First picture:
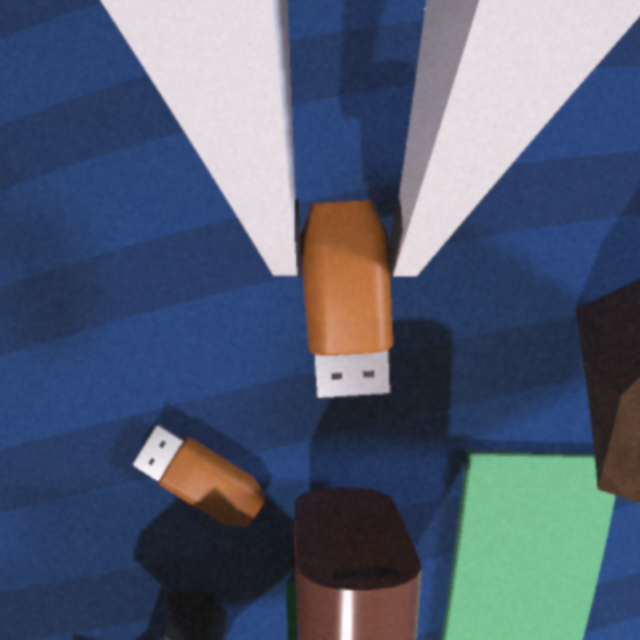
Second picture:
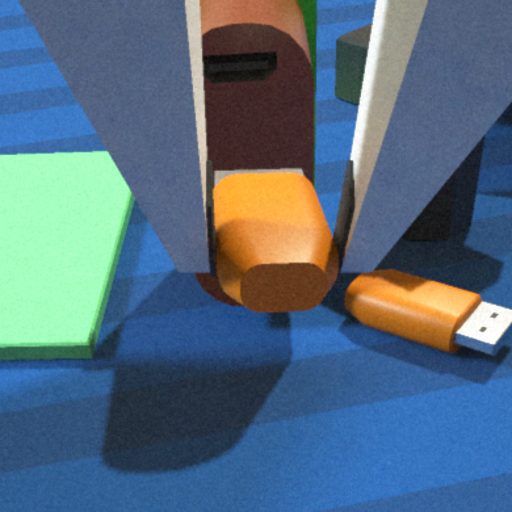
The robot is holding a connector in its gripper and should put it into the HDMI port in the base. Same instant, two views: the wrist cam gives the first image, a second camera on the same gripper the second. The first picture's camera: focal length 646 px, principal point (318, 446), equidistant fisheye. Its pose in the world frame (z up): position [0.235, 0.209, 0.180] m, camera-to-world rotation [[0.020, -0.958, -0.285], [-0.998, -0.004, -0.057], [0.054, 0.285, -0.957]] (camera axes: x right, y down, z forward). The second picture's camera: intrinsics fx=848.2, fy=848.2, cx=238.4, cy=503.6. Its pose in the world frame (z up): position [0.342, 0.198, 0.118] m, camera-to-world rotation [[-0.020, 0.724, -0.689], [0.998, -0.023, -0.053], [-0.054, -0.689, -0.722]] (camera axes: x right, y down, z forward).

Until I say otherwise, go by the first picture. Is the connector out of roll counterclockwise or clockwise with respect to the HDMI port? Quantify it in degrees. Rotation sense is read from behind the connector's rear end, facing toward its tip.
3° clockwise
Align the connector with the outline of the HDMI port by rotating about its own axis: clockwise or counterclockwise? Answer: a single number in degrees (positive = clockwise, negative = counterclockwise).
-3
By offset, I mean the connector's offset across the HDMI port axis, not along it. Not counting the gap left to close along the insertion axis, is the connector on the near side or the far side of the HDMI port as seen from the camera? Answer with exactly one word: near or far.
far
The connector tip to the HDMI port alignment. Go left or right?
right
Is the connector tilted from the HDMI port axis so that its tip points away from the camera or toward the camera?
away
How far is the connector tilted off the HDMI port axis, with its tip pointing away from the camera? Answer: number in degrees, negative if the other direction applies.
6
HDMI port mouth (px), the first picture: (366, 572)
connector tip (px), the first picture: (353, 392)
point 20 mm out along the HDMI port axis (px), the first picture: (368, 483)
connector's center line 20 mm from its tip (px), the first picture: (347, 293)
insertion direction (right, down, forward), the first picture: [0.00, 0.96, 0.29]
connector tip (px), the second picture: (257, 183)
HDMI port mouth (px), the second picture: (238, 67)
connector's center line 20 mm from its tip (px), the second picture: (269, 232)
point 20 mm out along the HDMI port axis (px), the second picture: (238, 110)
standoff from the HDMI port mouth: 37.6 mm
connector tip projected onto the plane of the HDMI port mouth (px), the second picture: (253, 93)
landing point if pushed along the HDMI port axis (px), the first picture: (350, 563)
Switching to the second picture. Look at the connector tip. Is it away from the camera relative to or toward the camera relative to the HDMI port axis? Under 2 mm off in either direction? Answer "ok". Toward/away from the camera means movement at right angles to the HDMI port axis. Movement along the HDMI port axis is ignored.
away
